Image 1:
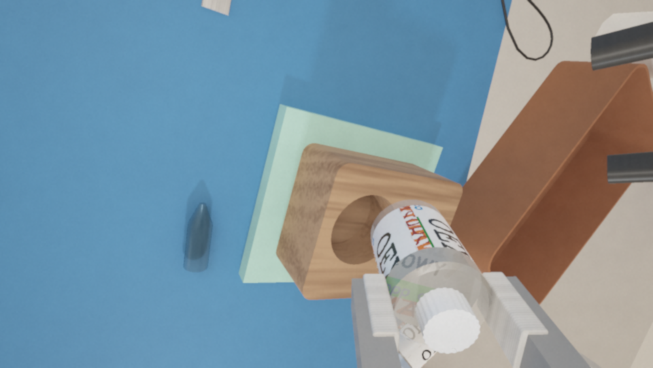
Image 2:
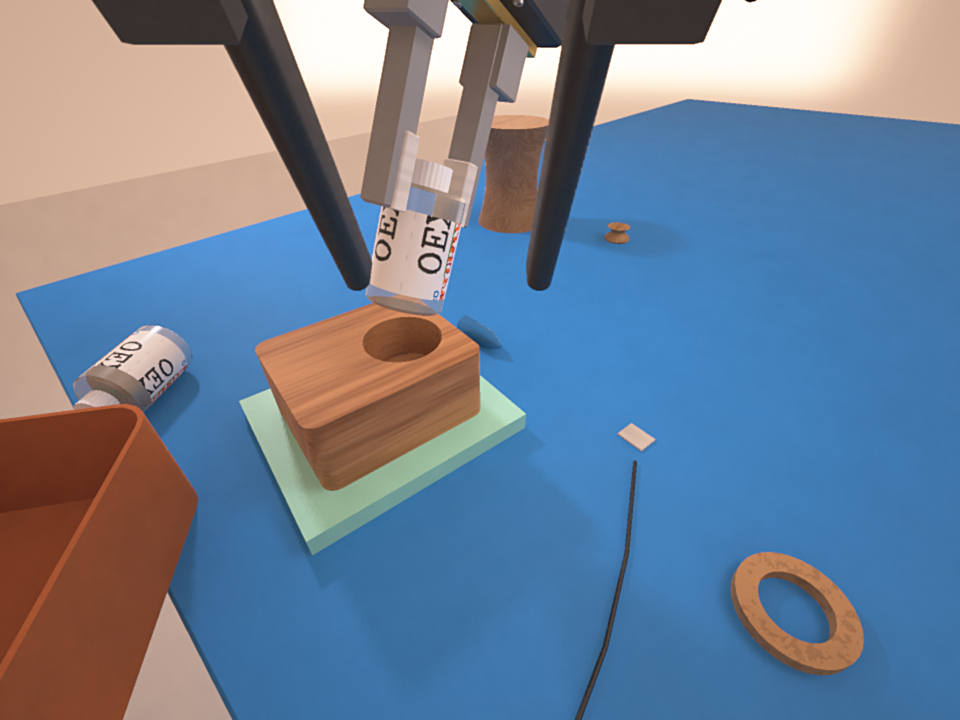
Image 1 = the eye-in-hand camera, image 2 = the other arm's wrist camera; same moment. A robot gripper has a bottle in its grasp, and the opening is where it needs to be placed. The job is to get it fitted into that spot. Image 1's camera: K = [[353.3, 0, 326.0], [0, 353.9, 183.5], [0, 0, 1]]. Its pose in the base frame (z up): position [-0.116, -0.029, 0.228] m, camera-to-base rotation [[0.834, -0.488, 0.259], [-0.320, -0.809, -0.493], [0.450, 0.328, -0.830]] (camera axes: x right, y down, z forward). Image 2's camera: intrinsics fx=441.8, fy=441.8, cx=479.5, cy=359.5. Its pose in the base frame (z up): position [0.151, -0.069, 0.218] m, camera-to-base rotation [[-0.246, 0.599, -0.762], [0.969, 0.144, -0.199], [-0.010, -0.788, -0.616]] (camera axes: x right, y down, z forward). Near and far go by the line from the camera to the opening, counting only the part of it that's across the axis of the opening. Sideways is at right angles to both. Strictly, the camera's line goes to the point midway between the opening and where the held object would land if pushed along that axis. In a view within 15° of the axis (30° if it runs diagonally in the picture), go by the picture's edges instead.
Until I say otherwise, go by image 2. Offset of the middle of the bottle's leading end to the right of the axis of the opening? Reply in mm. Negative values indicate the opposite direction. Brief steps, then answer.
Leading end at [403, 305], opening at [402, 337]
Gap along the axis ≈ 31.0 mm
Pushed straight in, it lands at [409, 351]
Its miss has a component of 5.1 px right
Scale that way ≈ 1.68 px/mm
Offset = 5.1 / 1.68 = 3.0 mm
So: +3.0
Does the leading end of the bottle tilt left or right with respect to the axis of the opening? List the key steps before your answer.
Leading end at [403, 305]
50 mm back along its center line: [422, 212]
If it were straight, that would be at [391, 215]
The difference has a component of 33.0 px right
At about 2.03 px/mm, that's 33.0 / 2.03 = 16.3 mm
Its back end leans asin(16.3 / 50) = 19° that way, so its leading end points left
So: left
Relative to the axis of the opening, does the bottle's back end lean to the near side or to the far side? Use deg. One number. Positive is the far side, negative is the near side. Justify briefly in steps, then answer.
If it were straight, the bottle would be seen about 60° from end-on
It's seen about 79° from end-on
Its back end leans 79 - 60 = 19° to the far side, so its leading end points to the near side
So: +19
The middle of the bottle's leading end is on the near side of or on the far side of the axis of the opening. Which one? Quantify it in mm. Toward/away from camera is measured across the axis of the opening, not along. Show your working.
Image 2: leading end at [403, 305], opening at [402, 337]
Image 1: leading end at [407, 232], opening at [364, 230]
Let g be the gap along the axis, d the offset away from image 2's camera, and s the offset to the right in image 2
s ≈ 3.0 mm
In image 2 it looks 17.4 mm out along the axis: 0.82 g + 0.57 d = 17.4
In image 1 it looks -14.3 mm across the axis (down is positive): 1.0 d + 0.04 s = -14.3
Solving: g = 31.2 mm, d = -14.4 mm
So: 14.4 mm to the near side
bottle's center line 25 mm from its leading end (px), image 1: [418, 257]
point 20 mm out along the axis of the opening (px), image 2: [398, 310]
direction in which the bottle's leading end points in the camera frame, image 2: [-0.25, 0.93, 0.27]
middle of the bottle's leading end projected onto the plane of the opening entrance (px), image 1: [375, 210]
